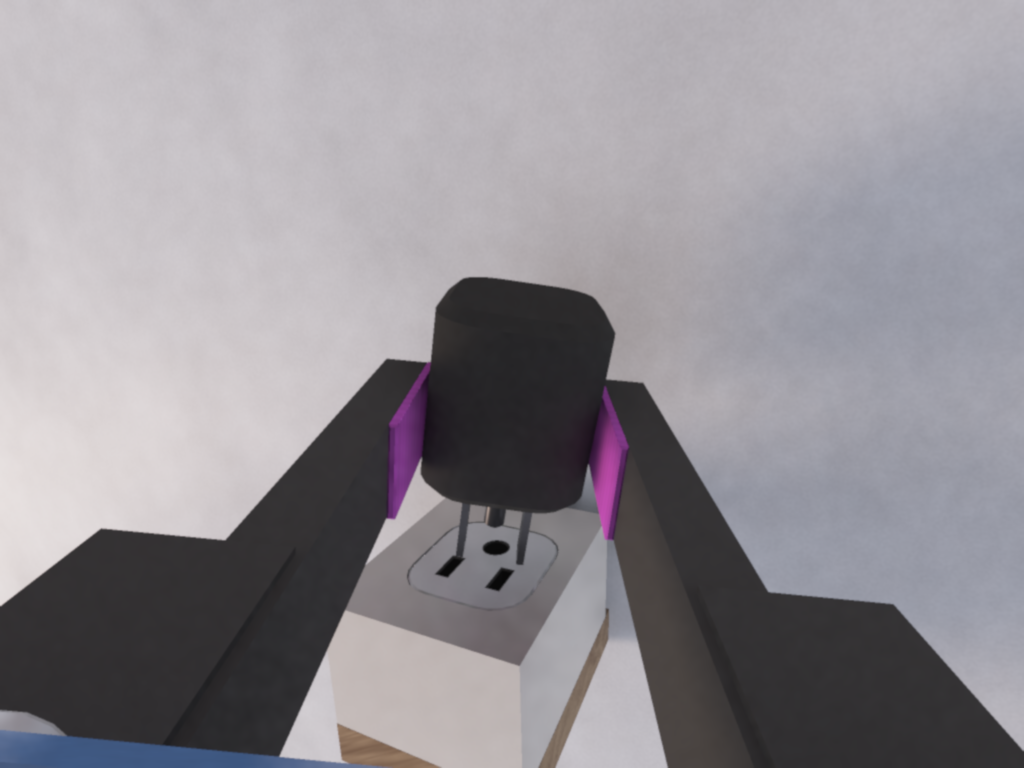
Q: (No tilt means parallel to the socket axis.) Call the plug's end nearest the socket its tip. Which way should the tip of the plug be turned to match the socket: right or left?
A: Right

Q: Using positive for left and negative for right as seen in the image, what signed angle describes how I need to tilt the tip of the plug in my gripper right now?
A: -9°

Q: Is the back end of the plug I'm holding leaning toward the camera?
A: Yes.

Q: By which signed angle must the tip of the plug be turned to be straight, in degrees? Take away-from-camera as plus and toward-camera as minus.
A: -5°

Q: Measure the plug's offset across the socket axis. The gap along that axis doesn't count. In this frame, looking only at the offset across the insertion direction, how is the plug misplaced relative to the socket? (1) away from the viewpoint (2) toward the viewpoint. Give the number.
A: 2

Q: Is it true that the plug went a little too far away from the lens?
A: No

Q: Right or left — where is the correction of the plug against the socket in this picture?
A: Left

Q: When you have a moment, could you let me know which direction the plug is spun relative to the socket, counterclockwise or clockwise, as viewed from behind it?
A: Counterclockwise
